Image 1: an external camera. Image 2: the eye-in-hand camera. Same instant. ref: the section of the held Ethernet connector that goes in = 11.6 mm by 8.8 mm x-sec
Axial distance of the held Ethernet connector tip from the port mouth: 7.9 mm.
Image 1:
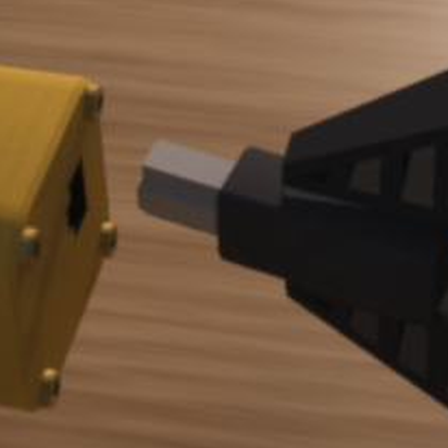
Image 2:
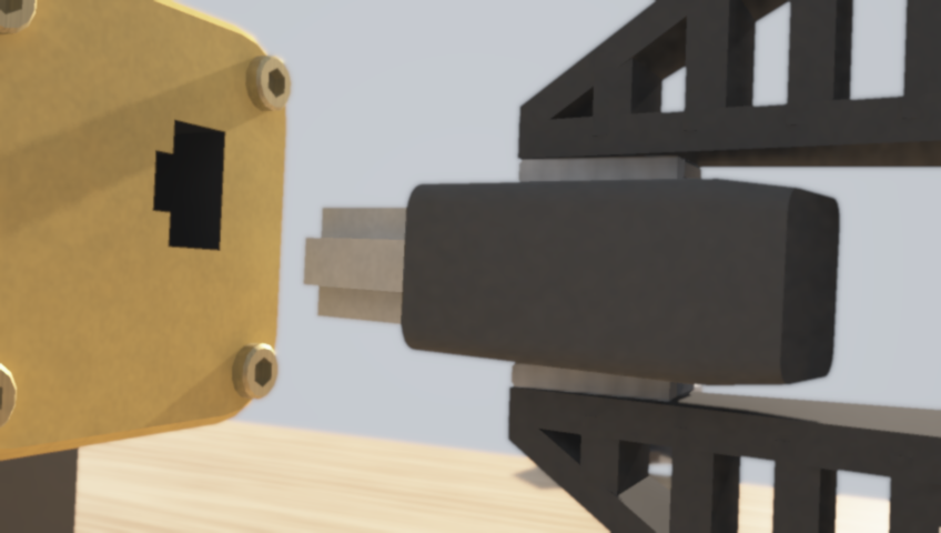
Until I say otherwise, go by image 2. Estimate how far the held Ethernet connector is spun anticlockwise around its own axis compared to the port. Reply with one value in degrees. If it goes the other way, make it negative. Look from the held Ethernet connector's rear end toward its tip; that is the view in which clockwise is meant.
1

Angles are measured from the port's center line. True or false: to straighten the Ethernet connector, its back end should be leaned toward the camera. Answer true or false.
false

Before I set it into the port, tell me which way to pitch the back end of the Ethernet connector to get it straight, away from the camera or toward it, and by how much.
Away from the camera by 11°

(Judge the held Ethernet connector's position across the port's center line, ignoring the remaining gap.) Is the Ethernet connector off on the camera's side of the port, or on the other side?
the other side
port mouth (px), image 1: (78, 197)
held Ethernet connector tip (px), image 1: (150, 176)
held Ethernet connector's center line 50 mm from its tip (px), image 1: (439, 265)
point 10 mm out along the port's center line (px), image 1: (138, 206)
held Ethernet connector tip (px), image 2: (340, 262)
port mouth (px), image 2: (197, 187)
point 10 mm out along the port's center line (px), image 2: (278, 186)
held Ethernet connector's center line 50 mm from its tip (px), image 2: (799, 286)
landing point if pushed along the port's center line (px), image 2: (281, 260)
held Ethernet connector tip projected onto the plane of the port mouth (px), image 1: (105, 169)

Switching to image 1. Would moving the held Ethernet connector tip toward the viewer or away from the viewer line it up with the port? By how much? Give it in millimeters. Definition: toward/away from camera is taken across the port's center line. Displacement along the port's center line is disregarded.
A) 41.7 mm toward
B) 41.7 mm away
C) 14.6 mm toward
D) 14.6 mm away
C

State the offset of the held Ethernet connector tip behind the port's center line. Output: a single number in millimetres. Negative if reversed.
14.6
